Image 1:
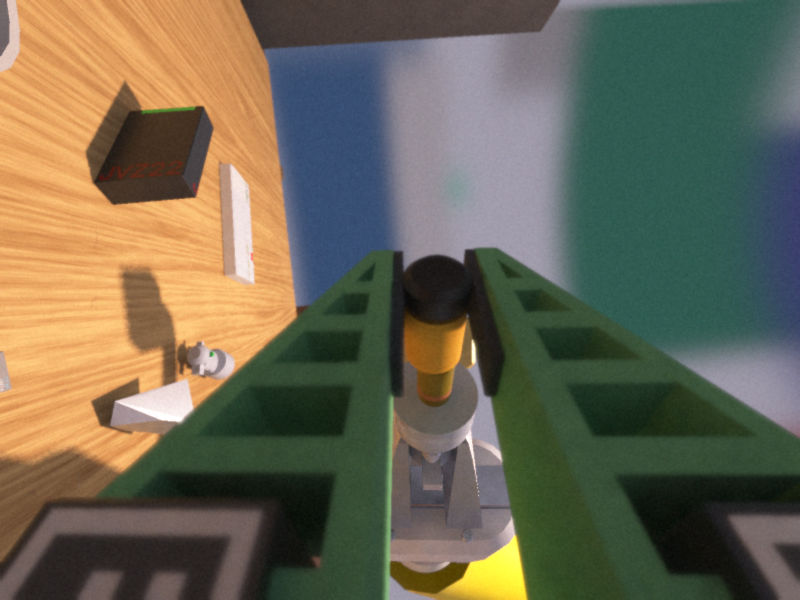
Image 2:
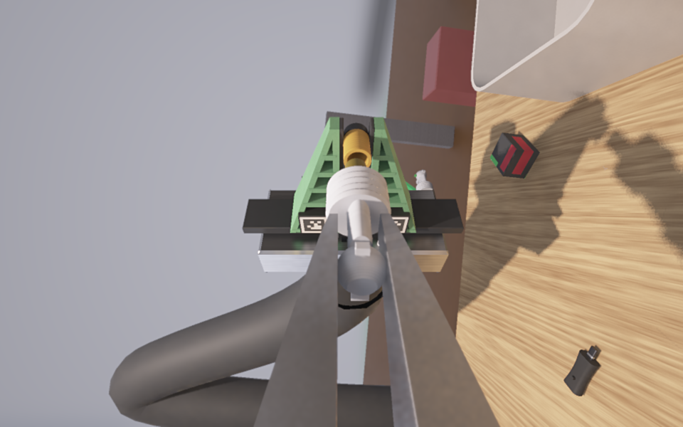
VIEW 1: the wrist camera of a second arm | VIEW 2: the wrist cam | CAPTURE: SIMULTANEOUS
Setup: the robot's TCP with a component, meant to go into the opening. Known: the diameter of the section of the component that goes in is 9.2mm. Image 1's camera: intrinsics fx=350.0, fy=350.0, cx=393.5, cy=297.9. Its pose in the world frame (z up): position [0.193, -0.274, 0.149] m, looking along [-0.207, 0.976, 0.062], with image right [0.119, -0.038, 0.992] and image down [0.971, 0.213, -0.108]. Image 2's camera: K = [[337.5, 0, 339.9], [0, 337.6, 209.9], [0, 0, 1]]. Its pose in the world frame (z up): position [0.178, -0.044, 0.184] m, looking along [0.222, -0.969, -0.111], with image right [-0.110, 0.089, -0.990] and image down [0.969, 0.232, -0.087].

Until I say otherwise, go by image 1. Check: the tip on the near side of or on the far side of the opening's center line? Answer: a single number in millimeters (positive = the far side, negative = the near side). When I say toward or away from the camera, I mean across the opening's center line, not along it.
1.4
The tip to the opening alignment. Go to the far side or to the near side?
Near side
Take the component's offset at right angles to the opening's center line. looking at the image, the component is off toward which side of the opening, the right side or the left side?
the right side
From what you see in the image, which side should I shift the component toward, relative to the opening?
The left
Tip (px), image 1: (436, 359)
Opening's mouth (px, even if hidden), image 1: (433, 349)
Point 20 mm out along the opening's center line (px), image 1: (430, 392)
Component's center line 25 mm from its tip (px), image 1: (432, 406)
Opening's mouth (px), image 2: (357, 160)
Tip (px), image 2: (355, 166)
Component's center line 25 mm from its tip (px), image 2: (357, 206)
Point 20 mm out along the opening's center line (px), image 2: (359, 190)
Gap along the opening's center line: 6.1 mm
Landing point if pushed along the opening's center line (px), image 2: (355, 158)
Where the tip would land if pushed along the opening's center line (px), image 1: (437, 345)
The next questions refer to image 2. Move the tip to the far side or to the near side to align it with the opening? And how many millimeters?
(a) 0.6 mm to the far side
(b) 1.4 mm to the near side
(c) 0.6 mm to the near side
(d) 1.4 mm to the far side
d
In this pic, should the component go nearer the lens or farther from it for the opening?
Farther
